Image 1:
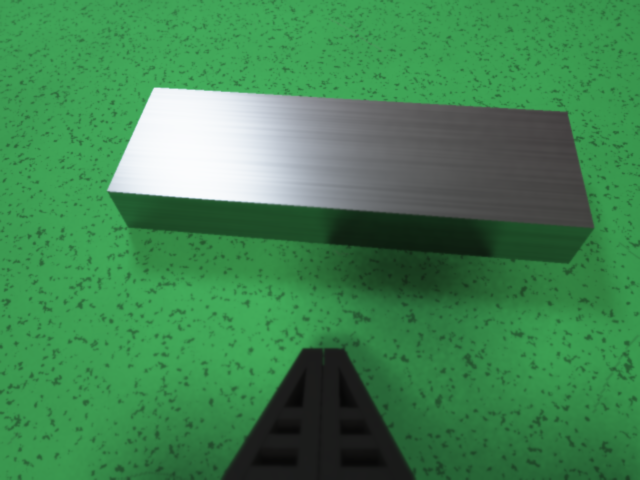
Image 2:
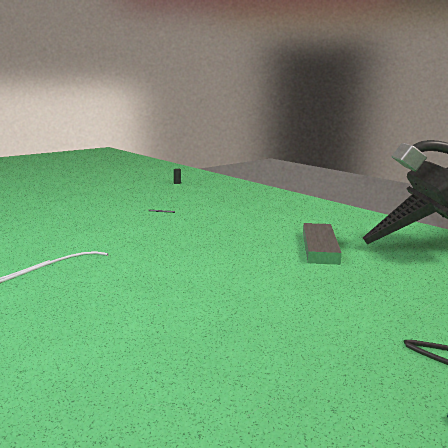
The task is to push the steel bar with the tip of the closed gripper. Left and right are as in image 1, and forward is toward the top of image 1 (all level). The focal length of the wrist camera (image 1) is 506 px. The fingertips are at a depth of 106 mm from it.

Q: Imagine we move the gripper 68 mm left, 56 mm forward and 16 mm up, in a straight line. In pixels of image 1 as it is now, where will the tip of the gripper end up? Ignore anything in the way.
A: (48, 127)

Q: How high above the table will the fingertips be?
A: 28 mm

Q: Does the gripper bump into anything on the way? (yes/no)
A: no

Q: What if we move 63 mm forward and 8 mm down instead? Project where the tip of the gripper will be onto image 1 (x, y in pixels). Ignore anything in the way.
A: (323, 169)
